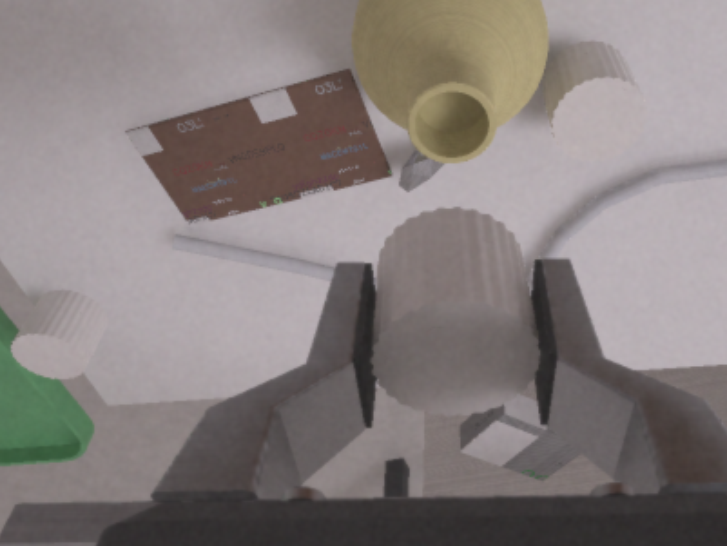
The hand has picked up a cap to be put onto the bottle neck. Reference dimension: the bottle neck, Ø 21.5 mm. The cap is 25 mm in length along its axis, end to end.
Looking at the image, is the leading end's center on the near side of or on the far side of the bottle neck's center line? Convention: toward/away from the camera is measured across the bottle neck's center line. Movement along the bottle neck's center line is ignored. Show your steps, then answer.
Leading end at (450, 267), bottle neck at (452, 125)
Gap along the axis ≈ 41.0 mm
Pushed straight on, it lands at (449, 155)
Its miss has a component of 29.6 px to the far side
Scale that way ≈ 3.63 px/mm
Offset = 29.6 / 3.63 = 8.2 mm
=> far side
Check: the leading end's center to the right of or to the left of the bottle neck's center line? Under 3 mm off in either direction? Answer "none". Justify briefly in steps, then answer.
Leading end at (450, 267), bottle neck at (452, 125)
Gap along the axis ≈ 41.0 mm
Pushed straight on, it lands at (449, 155)
Its miss has a component of 3.5 px left
Scale that way ≈ 4.15 px/mm
Offset = 3.5 / 4.15 = 0.8 mm
=> none
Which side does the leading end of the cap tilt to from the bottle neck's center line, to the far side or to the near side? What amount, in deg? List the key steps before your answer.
Leading end at (450, 267)
20 mm back along its center line: (454, 339)
If it were straight, that would be at (451, 342)
The difference has a component of 2.6 px to the near side
At about 3.8 px/mm, that's 2.6 / 3.8 = 0.7 mm
Its back end leans asin(0.7 / 20) = 2° that way, so its leading end points to the far side
=> 2° to the far side
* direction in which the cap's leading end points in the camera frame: [-0.03, -0.65, 0.76]
